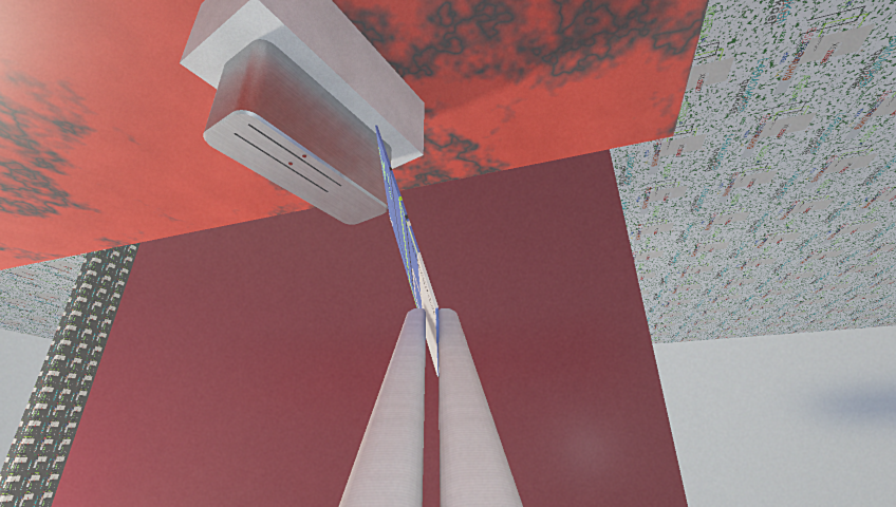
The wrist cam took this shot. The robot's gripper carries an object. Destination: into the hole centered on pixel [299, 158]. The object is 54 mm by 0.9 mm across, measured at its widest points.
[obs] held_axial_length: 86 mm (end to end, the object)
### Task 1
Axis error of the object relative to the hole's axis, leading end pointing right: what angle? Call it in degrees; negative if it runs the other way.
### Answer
-13
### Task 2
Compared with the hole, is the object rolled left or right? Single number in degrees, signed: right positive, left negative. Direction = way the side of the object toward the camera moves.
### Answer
35
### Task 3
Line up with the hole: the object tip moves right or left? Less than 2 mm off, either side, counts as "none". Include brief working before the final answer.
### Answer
Leading end at [384, 176], hole at [299, 158]
Gap along the axis ≈ 17.0 mm
Pushed straight in, it lands at [386, 146]
Its miss has a component of 84.6 px right
Scale that way ≈ 2.21 px/mm
Offset = 84.6 / 2.21 = 38.3 mm
Answer: Left
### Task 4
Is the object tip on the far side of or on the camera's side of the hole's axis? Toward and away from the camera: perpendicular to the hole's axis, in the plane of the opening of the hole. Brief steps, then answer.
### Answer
Leading end at [384, 176], hole at [299, 158]
Gap along the axis ≈ 17.0 mm
Pushed straight in, it lands at [386, 146]
Its miss has a component of 27.7 px towards the camera
Scale that way ≈ 1.35 px/mm
Offset = 27.7 / 1.35 = 20.5 mm
Answer: Camera's side
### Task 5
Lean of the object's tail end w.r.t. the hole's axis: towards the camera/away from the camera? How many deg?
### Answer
15 degrees towards
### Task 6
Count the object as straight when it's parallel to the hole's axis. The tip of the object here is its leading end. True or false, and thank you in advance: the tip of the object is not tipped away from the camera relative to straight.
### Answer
False
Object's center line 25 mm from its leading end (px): [396, 216]
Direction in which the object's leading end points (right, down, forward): [-0.29, -0.78, 0.55]
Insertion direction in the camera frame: [-0.01, -0.91, 0.42]
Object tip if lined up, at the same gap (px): [294, 187]
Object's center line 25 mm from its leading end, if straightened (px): [381, 225]
